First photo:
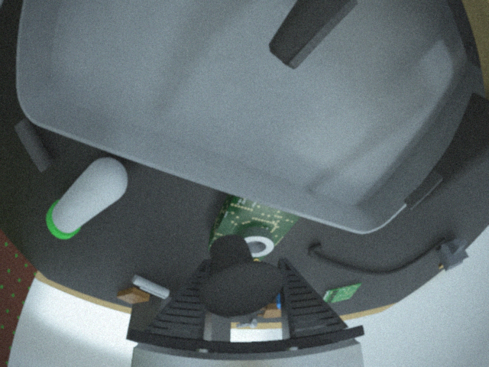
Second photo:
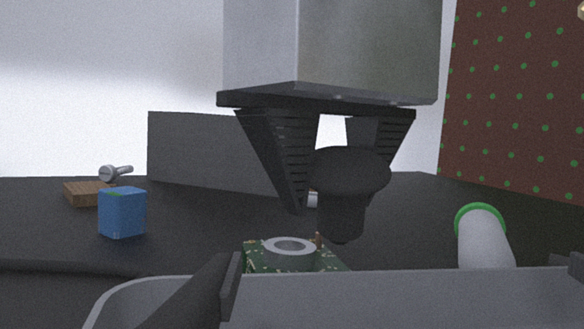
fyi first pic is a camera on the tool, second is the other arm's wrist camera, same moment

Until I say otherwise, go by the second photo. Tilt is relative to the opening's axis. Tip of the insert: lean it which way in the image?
Left
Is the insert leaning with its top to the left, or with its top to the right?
Top to the left
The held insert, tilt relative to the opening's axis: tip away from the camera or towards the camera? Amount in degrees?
away, 19°
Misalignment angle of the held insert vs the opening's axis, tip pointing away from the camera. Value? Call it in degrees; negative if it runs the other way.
19
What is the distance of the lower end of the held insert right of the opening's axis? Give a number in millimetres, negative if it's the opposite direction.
23.8
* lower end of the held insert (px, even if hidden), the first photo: (226, 241)
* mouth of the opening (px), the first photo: (254, 247)
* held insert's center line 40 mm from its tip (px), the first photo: (243, 294)
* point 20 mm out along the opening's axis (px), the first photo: (256, 273)
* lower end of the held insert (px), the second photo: (338, 238)
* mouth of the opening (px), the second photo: (289, 245)
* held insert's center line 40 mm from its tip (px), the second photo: (343, 166)
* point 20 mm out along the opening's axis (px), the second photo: (292, 206)
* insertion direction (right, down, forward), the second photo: [-0.07, 0.99, 0.13]
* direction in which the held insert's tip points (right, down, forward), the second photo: [0.00, 0.89, 0.45]
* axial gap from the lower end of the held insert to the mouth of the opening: 5.3 mm
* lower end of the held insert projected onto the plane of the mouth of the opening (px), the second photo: (337, 249)
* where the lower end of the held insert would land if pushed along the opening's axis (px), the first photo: (226, 234)
